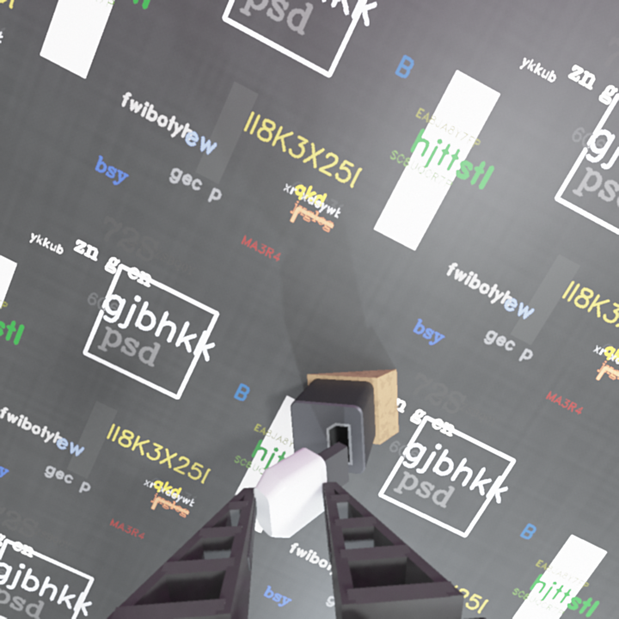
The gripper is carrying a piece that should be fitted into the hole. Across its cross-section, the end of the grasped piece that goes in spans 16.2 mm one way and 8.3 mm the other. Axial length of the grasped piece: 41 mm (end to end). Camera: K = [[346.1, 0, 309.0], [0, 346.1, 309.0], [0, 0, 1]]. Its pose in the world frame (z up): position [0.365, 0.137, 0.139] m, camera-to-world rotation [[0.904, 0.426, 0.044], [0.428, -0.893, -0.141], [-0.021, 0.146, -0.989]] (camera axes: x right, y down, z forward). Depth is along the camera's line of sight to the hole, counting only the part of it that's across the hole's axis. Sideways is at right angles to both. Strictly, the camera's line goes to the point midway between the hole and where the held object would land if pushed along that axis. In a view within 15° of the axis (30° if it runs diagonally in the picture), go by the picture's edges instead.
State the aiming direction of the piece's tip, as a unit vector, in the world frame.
[0.62, 0.38, -0.68]
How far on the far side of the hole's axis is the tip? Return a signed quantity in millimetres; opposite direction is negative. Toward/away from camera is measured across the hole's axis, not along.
4
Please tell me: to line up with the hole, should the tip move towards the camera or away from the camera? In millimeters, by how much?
4 mm towards
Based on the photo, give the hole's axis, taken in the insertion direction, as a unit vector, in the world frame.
[0.27, 0.15, -0.95]
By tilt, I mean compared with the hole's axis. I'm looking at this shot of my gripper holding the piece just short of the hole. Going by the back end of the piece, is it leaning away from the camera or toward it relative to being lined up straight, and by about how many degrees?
Away from the camera, 14°
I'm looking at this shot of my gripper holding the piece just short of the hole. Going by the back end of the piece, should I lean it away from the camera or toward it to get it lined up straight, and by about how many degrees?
Toward the camera, 14°
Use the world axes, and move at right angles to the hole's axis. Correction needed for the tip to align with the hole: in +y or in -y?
+y
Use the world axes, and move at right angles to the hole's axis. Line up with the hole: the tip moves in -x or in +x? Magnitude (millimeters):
4 mm -x
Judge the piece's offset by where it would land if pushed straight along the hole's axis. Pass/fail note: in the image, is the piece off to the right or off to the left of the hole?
Off to the right
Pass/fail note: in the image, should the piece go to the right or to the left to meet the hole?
To the left
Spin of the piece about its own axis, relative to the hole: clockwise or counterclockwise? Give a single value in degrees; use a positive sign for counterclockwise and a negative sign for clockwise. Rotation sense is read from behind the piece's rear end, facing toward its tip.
-1
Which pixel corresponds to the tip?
(341, 459)
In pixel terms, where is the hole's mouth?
(339, 443)
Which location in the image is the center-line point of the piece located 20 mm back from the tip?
(306, 482)
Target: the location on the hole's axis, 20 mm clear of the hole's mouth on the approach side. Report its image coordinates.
(326, 470)
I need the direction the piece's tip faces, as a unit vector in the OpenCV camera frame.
[0.74, -0.17, 0.65]
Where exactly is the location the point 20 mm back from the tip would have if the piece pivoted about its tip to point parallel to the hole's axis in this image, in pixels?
(328, 489)
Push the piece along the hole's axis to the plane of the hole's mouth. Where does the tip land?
(343, 454)
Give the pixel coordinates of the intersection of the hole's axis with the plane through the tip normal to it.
(336, 448)
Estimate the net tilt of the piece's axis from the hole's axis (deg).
29
